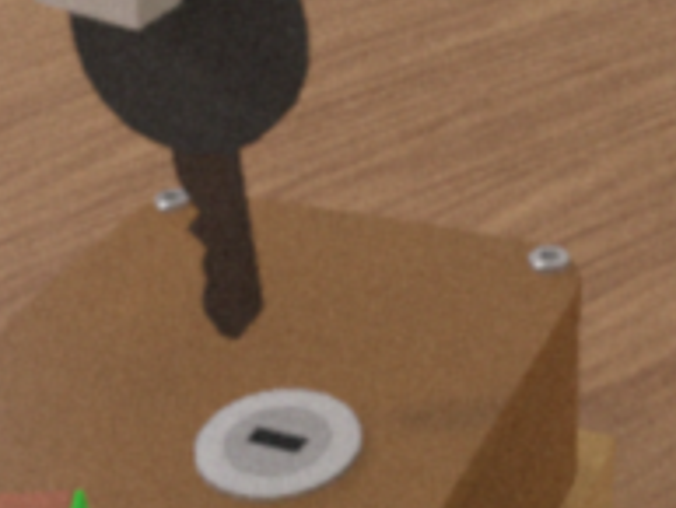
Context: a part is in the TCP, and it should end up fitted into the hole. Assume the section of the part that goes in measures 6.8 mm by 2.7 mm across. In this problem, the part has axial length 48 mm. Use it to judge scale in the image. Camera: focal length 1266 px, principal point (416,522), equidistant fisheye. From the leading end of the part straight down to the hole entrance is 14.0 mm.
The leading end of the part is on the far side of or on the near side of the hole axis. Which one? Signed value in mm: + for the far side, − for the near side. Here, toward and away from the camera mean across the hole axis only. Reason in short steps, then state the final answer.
Bottom at (236,332), hole at (277,440)
Gap along the axis ≈ 14.0 mm
Pushed straight in, it lands at (254,432)
Its miss has a component of 12.0 px to the far side
Scale that way ≈ 5.32 px/mm
Offset = 12.0 / 5.32 = 2.3 mm
So: 2.3

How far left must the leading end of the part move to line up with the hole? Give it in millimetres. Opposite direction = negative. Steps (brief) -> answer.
Bottom at (236,332), hole at (277,440)
Gap along the axis ≈ 14.0 mm
Pushed straight in, it lands at (254,432)
Its miss has a component of 20.7 px left
Scale that way ≈ 8.66 px/mm
Offset = 20.7 / 8.66 = 2.4 mm
So: -2.4

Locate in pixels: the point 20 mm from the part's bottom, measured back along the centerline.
(207,170)

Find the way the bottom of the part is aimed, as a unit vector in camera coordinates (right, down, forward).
[0.06, 0.73, 0.68]

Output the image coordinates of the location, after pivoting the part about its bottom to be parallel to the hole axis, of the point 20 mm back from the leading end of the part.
(207,170)

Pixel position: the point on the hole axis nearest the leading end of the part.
(259,339)
